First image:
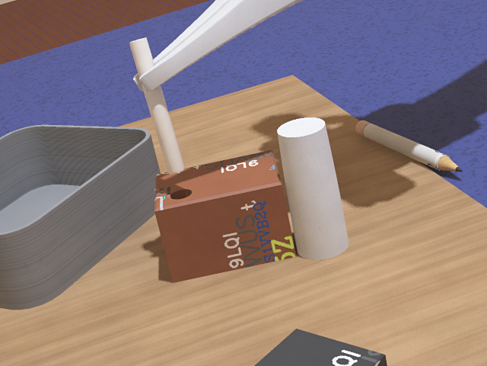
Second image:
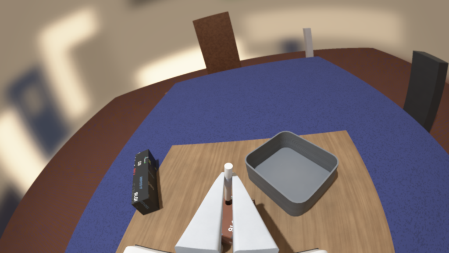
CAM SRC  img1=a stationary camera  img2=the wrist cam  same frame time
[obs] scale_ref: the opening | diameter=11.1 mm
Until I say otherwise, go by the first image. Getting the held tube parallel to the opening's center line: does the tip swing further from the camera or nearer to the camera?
Further
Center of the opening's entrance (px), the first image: (181, 194)
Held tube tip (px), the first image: (177, 171)
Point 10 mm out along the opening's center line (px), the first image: (176, 176)
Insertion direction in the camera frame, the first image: [0.19, 0.90, 0.40]
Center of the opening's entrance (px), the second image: (228, 202)
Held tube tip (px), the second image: (227, 198)
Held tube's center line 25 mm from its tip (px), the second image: (228, 188)
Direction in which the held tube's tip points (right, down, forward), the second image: [0.01, 0.82, 0.57]
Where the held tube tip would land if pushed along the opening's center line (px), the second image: (229, 202)
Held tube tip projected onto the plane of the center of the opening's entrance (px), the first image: (182, 192)
